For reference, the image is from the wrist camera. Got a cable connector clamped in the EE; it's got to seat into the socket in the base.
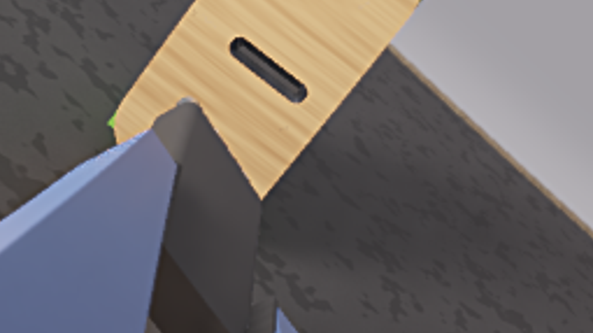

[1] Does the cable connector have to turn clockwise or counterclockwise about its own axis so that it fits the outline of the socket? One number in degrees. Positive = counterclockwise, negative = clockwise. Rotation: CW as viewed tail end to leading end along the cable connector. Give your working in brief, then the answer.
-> Across its leading end, its midline runs from (182, 98) to (243, 190)
Matched to the socket, that would run from (165, 112) to (260, 176)
So it's rolled about 24° clockwise
=> 24
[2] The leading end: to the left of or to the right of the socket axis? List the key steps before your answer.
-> Leading end at (213, 145), socket at (268, 70)
Gap along the axis ≈ 45.0 mm
Pushed straight in, it lands at (263, 75)
Its miss has a component of 4.3 px left
Scale that way ≈ 4.69 px/mm
Offset = 4.3 / 4.69 = 0.9 mm
=> left
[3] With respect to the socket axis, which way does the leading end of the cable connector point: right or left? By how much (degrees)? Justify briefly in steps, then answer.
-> Leading end at (213, 145)
30 mm back along its center line: (190, 238)
If it were straight, that would be at (160, 217)
The difference has a component of 27.5 px right
At about 7.25 px/mm, that's 27.5 / 7.25 = 3.8 mm
Its tail end leans asin(3.8 / 30) = 7° that way, so its leading end points left
=> left, 7°
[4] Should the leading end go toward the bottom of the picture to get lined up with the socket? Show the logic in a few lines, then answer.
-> Leading end at (213, 145), socket at (268, 70)
Gap along the axis ≈ 45.0 mm
Pushed straight in, it lands at (263, 75)
Its miss has a component of 5.6 px toward the bottom of the picture
Scale that way ≈ 4.63 px/mm
Offset = 5.6 / 4.63 = 1.2 mm
=> no
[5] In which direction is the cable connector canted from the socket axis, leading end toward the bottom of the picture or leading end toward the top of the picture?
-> up
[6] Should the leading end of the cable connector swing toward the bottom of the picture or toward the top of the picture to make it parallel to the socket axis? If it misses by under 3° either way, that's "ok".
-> down
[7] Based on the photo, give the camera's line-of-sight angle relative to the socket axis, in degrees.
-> 18°
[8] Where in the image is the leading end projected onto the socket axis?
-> (218, 138)
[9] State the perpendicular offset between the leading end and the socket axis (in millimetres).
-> 1.5 mm
